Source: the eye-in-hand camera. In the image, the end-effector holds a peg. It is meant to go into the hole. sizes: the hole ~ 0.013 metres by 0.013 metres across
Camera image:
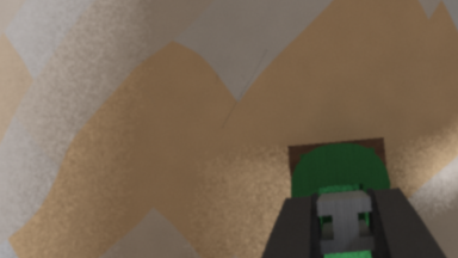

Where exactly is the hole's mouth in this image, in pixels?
(342, 206)

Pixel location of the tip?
(343, 212)

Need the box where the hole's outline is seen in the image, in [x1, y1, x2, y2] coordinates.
[319, 183, 365, 229]

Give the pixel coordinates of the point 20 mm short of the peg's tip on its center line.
(344, 219)

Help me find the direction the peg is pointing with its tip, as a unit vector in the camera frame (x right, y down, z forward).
[0.06, 0.10, 0.99]

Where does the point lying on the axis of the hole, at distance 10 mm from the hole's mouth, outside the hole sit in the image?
(342, 209)

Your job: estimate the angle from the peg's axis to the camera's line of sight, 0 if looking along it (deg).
5

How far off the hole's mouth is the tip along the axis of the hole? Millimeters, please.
Can't tell exactly when looking along the axis: about 7 to 23 mm. A side view would help.

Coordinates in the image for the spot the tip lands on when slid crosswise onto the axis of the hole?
(342, 209)

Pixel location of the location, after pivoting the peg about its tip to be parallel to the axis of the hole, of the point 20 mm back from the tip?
(344, 219)

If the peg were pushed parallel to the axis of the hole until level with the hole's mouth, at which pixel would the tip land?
(342, 209)

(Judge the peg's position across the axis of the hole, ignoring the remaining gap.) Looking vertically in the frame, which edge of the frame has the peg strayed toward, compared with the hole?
The bottom edge

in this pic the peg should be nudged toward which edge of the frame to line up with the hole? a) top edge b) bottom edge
a

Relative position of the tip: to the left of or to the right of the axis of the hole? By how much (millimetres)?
0.1 mm right
